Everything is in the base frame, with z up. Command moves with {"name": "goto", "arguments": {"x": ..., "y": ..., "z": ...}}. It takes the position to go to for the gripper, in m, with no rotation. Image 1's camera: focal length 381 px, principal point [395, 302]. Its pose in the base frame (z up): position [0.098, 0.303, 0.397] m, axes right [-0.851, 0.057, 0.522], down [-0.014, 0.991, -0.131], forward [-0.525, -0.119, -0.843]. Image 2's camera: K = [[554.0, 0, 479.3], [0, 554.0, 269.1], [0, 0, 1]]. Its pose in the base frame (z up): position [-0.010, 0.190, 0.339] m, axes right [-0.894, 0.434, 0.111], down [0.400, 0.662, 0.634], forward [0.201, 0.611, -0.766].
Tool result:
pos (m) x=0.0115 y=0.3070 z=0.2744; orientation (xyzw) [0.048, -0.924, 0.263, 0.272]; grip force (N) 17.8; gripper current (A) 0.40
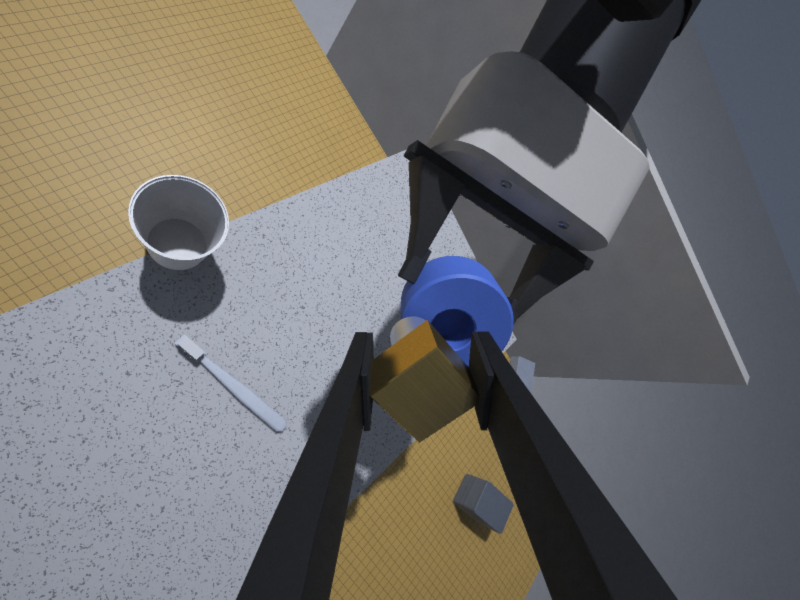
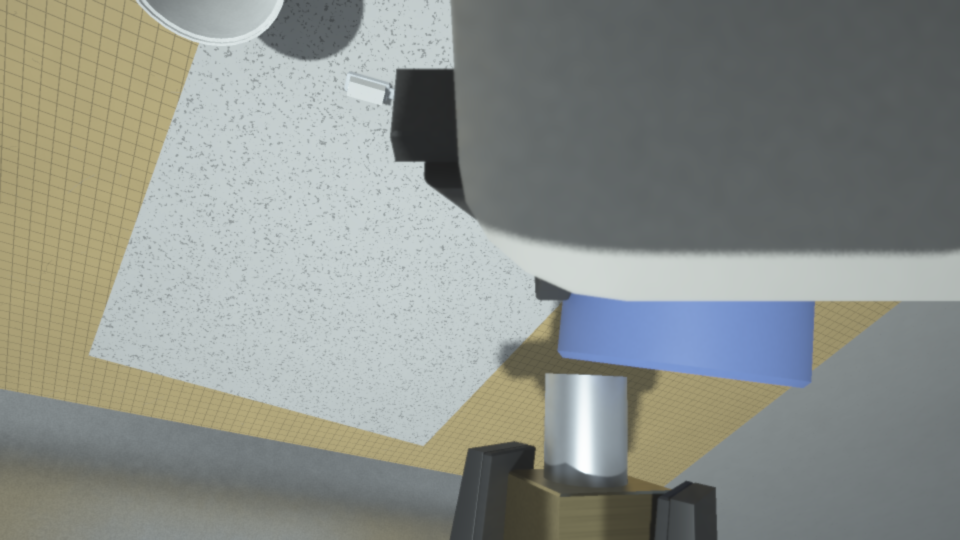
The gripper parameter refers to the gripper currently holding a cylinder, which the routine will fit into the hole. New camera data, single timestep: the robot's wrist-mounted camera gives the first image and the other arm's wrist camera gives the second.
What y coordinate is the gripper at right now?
0.3070 m

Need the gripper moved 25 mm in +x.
{"name": "goto", "arguments": {"x": 0.0365, "y": 0.3070, "z": 0.2744}}

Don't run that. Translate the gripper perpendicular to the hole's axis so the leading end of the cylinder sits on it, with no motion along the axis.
{"name": "goto", "arguments": {"x": -0.0039, "y": 0.3075, "z": 0.2844}}
